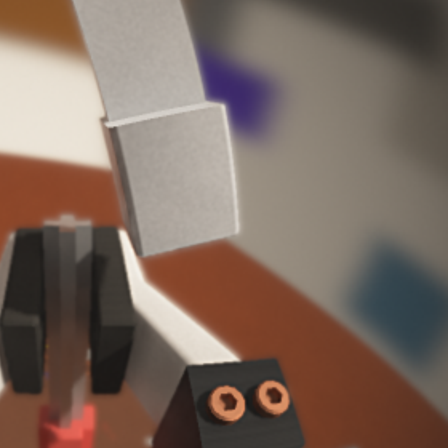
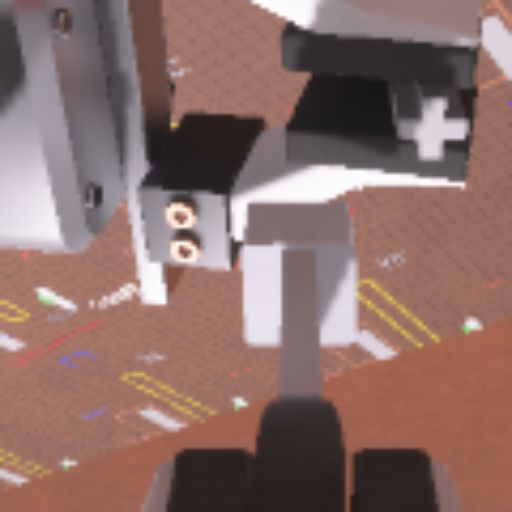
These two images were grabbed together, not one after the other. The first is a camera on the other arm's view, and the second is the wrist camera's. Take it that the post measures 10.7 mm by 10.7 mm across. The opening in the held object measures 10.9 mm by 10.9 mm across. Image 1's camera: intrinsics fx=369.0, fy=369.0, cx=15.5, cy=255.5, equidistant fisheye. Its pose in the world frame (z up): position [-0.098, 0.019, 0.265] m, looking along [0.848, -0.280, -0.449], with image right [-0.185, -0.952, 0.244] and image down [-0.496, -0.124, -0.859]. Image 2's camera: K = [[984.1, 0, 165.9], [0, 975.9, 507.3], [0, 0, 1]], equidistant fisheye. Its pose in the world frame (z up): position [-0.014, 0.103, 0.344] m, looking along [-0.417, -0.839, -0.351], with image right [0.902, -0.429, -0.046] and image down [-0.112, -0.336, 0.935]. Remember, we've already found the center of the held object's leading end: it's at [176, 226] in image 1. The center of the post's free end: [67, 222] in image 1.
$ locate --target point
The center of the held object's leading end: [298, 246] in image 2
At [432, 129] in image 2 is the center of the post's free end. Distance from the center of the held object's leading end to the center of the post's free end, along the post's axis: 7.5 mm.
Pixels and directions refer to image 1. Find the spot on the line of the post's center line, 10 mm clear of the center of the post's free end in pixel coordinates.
[66, 178]
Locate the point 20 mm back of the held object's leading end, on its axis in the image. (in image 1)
[153, 101]
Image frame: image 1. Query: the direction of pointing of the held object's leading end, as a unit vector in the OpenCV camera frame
[0.30, 0.87, 0.39]
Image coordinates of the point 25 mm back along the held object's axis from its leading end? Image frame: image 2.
[299, 315]
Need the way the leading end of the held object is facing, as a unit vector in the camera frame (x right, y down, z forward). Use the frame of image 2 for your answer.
[0.11, -0.61, 0.78]
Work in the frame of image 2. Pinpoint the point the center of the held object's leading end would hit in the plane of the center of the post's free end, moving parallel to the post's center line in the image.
[298, 220]
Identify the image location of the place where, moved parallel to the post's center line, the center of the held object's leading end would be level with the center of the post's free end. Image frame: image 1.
[171, 267]
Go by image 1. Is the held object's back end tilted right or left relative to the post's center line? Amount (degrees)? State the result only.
13° left
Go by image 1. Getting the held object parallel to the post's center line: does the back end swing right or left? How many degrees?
13° right
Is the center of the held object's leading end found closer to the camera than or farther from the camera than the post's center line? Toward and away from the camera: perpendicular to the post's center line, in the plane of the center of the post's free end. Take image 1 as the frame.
closer
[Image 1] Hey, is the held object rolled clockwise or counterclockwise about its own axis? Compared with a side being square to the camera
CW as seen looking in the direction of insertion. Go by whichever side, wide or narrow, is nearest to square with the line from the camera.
counterclockwise
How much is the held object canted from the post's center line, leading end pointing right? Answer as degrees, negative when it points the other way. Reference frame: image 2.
-2
